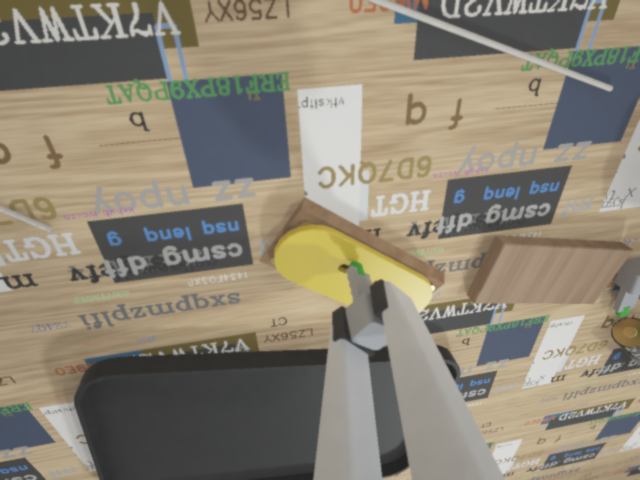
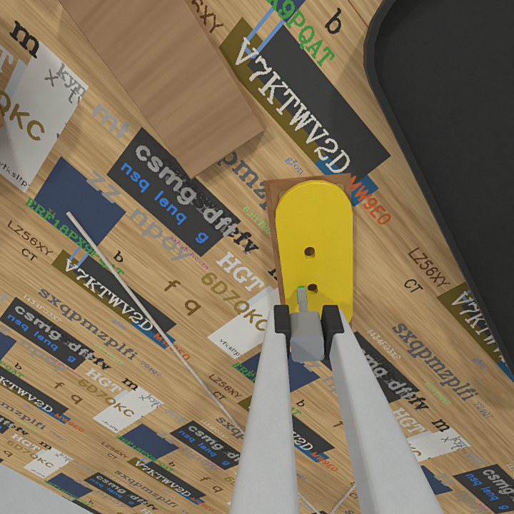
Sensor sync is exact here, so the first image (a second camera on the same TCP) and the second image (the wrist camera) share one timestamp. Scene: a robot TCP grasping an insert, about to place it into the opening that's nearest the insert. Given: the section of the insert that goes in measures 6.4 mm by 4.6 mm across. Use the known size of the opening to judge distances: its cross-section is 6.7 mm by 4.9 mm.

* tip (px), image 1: (355, 265)
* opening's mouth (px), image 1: (345, 268)
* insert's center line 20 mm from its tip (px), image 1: (364, 298)
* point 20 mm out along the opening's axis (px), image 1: (351, 302)
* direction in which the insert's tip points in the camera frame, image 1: [-0.11, -0.63, 0.77]
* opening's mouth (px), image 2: (312, 289)
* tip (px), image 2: (301, 290)
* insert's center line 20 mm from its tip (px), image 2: (304, 317)
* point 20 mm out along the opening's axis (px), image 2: (317, 315)
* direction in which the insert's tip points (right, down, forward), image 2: [0.05, -0.51, 0.86]
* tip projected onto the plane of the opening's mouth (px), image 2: (300, 288)
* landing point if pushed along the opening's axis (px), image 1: (355, 262)
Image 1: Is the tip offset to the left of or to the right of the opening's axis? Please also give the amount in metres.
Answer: 0.0051 m right
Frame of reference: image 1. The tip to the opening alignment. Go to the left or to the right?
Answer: left
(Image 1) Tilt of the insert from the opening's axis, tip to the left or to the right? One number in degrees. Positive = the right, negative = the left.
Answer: -1
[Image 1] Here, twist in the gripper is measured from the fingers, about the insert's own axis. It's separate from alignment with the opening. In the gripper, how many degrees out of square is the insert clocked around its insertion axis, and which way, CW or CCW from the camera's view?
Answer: 7° CCW
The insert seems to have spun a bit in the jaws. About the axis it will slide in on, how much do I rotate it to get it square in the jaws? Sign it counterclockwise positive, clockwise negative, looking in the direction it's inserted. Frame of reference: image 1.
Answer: -7°
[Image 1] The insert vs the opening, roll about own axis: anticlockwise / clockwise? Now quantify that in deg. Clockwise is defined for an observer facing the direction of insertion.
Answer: 1° clockwise
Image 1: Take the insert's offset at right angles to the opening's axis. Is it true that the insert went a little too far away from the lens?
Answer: No
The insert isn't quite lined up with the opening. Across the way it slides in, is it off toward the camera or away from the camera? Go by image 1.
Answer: toward
